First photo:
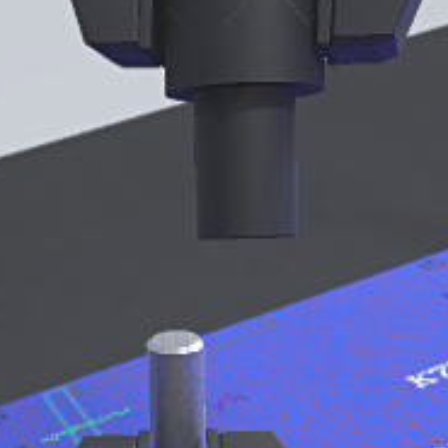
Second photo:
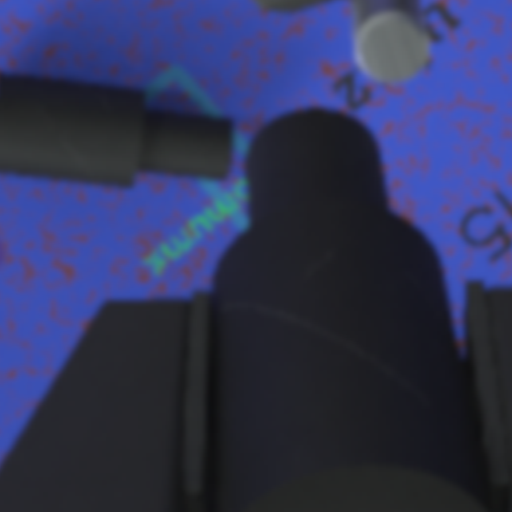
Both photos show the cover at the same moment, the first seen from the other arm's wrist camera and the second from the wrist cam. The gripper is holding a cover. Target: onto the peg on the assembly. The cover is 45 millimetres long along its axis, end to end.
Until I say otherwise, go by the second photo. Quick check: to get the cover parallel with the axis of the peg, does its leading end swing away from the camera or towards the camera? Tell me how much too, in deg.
away, 15.2°

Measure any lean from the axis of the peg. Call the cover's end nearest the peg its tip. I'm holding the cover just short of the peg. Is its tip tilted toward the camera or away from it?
Toward the camera.

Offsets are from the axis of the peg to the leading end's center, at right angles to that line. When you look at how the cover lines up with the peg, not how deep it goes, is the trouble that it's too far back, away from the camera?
Yes

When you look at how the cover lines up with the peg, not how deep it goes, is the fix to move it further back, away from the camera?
No

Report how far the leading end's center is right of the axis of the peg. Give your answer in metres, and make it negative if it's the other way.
-0.008

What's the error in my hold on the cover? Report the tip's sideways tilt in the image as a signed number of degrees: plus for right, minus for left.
-3.0°

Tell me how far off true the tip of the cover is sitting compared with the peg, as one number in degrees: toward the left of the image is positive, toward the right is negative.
3.0°

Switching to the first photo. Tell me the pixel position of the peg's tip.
(175, 339)

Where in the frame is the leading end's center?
(245, 238)

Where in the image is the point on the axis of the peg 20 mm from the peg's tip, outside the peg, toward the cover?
(170, 180)

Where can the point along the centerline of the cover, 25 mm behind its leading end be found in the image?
(243, 29)

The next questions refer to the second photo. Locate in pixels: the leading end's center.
(312, 161)

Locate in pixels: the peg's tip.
(392, 50)

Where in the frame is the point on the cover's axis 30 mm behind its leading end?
(340, 401)

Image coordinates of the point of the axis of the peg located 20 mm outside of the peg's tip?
(402, 126)

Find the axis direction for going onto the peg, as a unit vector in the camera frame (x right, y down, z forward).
[0.04, -0.37, 0.93]

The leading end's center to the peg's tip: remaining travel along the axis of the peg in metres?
0.012 m

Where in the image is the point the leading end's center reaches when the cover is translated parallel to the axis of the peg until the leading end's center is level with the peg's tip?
(312, 116)

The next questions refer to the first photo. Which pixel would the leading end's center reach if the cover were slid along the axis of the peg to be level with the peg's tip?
(246, 325)

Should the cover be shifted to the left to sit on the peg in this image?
Yes
